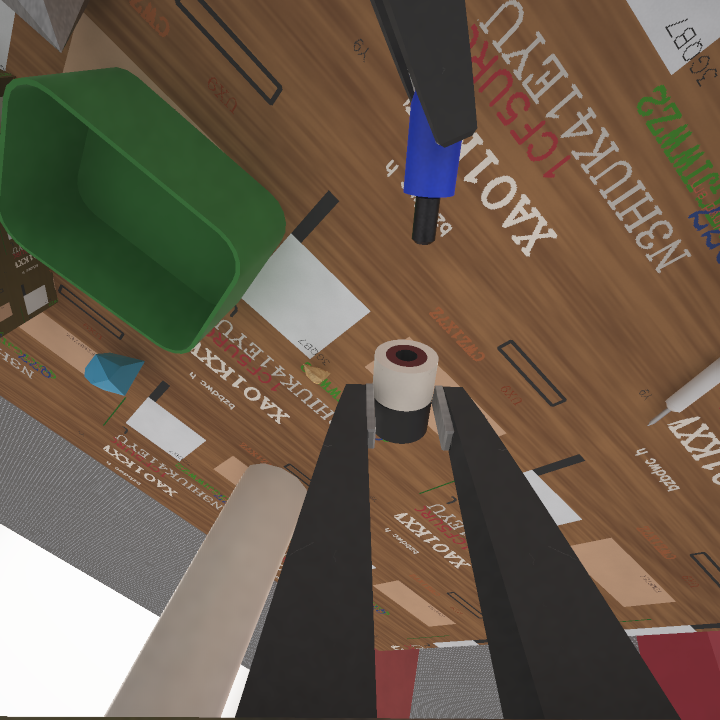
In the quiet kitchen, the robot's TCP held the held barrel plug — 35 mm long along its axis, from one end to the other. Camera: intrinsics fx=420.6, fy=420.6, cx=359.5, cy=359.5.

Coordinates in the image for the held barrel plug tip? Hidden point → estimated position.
(423, 242)
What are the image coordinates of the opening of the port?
(406, 355)
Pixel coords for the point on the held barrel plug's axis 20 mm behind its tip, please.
(433, 147)
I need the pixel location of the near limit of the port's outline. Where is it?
(405, 361)
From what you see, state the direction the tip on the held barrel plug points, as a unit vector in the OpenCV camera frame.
[-0.04, 0.86, 0.51]
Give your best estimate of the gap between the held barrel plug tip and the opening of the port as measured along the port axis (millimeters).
28.6 mm
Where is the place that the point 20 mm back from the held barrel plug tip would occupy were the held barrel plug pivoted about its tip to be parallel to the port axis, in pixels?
(434, 148)
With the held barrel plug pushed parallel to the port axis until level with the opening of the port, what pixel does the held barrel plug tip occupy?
(410, 346)
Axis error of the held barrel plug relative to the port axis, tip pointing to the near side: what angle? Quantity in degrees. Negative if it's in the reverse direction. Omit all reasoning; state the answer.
2
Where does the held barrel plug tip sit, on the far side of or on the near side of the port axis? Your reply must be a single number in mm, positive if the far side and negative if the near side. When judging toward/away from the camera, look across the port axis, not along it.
4.7
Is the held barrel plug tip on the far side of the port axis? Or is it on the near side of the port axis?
Far side
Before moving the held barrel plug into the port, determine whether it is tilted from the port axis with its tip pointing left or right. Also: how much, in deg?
0°
